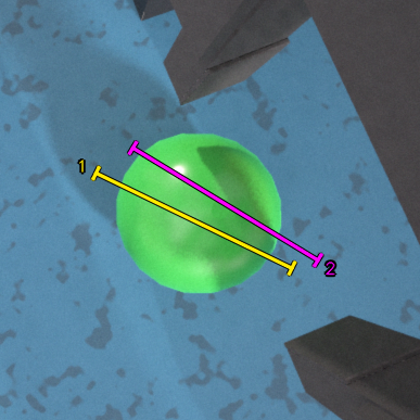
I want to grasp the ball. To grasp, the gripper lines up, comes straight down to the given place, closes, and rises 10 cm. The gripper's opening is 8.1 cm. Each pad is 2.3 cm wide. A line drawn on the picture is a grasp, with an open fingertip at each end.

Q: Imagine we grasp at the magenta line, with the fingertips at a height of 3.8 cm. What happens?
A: It's held firmly, and lifts cleanly.
